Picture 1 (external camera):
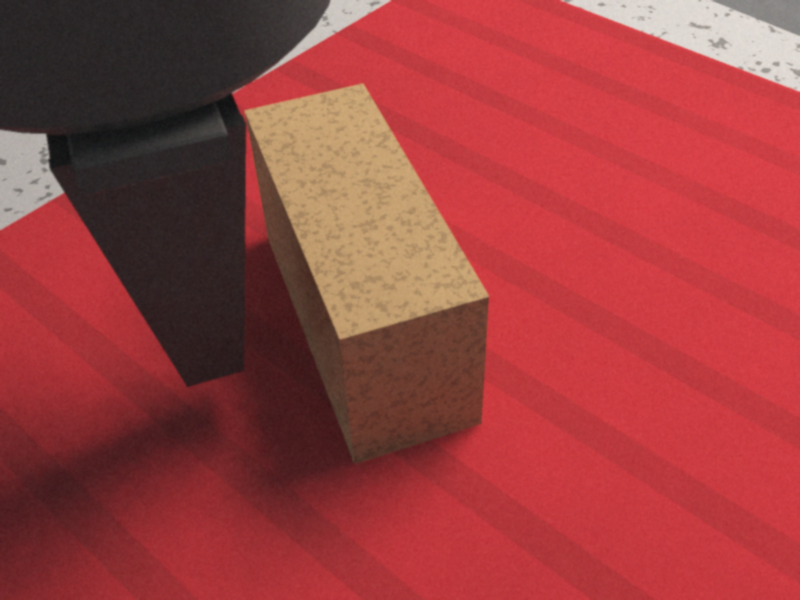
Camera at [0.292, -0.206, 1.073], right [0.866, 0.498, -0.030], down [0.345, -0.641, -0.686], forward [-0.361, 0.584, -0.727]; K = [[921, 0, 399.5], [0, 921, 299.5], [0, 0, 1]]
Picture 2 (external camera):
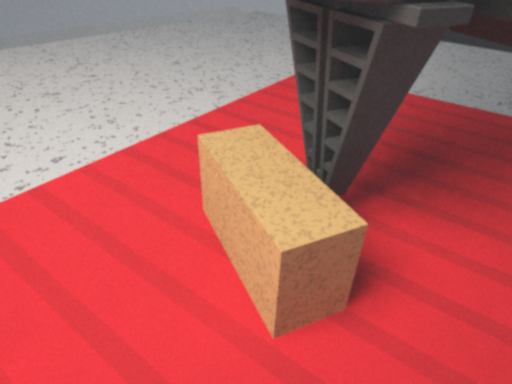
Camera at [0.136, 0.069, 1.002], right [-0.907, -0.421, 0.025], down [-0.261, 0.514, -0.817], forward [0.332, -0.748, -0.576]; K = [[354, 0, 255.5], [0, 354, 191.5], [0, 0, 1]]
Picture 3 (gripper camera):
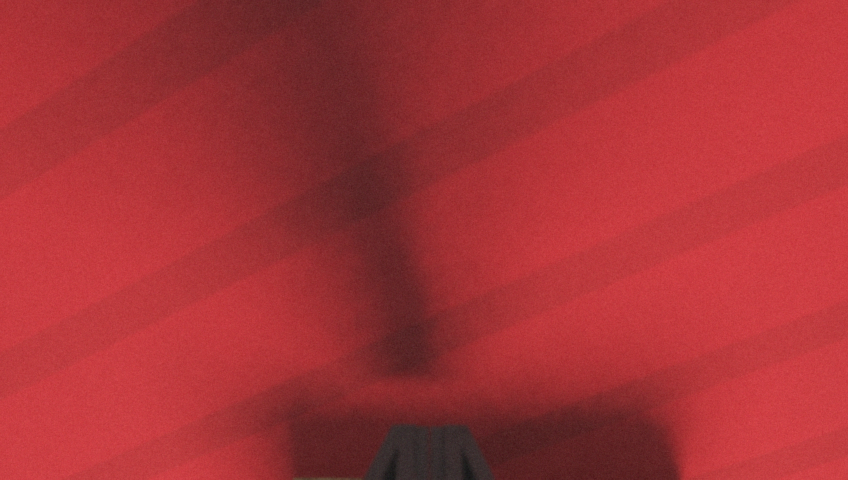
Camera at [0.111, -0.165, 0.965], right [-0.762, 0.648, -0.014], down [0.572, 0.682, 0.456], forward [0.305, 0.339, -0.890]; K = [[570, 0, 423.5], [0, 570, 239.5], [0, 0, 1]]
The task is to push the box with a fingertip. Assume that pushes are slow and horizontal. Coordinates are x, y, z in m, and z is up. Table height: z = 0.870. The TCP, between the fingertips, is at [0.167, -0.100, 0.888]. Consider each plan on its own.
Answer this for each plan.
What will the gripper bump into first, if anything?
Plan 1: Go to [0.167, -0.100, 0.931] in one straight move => Nothing
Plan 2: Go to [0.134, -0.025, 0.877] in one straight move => The box
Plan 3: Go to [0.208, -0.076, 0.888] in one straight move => The box
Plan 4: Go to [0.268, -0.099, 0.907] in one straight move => The box
